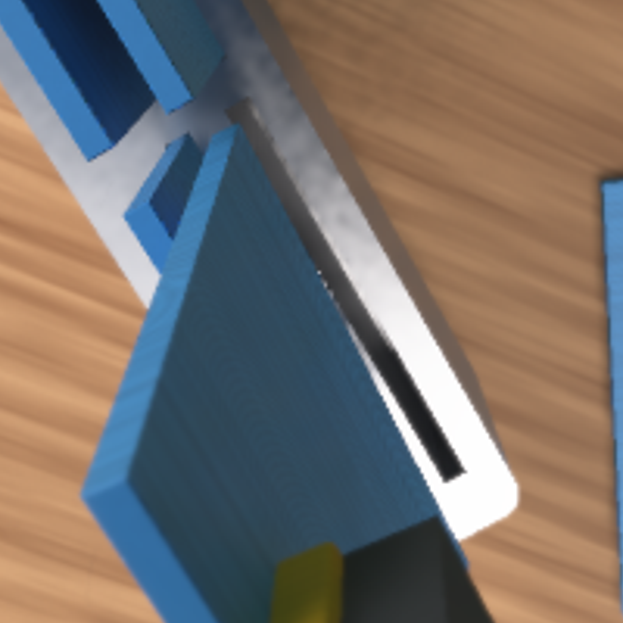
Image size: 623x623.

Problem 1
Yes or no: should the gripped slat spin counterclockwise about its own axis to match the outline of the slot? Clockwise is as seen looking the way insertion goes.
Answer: yes

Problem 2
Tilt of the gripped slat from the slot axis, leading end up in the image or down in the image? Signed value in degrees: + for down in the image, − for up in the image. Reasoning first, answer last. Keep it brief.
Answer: Leading end at (350, 363)
30 mm back along its center line: (346, 482)
If it were straight, that would be at (357, 448)
The difference has a component of 34.8 px down in the image
At about 9.8 px/mm, that's 34.8 / 9.8 = 3.6 mm
Its rear end leans asin(3.6 / 30) = 7° that way, so its leading end points up in the image
Answer: -7

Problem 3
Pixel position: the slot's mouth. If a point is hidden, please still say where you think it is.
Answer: (352, 301)

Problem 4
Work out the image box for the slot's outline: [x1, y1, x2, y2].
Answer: [224, 95, 467, 484]

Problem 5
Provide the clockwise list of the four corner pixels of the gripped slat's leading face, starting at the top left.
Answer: (212, 134), (239, 121), (467, 558), (444, 568)

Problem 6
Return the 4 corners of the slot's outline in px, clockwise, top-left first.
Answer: (224, 110), (249, 95), (467, 472), (444, 484)

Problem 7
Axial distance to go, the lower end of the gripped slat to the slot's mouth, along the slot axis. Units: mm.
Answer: Can't tell exactly from nearly end-on: probably 18 to 39 mm. A look from the side would help.

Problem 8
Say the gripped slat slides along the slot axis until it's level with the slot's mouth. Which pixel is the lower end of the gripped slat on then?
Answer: (344, 293)

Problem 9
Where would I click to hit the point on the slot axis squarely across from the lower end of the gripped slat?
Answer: (359, 372)
